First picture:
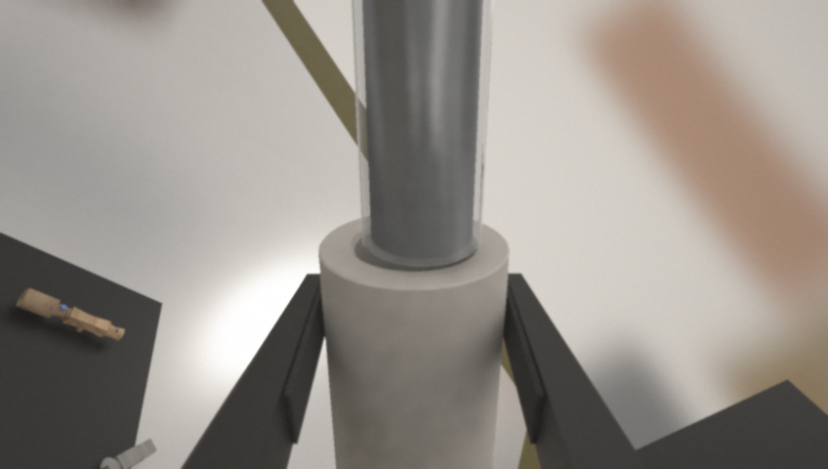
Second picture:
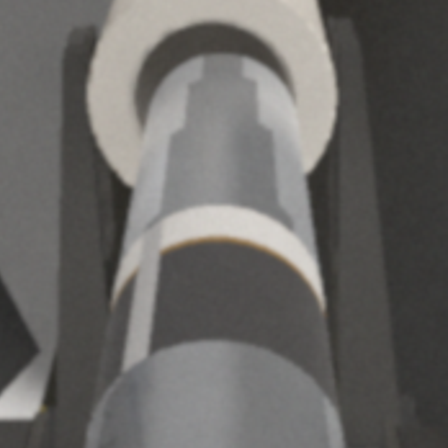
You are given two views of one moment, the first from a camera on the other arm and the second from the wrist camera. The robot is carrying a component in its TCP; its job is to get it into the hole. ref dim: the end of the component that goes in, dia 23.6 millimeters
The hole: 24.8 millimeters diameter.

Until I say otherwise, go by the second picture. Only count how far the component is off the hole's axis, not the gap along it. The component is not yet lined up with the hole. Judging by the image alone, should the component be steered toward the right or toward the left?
Toward the left
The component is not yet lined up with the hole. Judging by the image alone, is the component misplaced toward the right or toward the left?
Toward the right
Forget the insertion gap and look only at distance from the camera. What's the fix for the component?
Move it toward the camera.
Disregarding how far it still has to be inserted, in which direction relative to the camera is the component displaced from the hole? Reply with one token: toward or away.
away
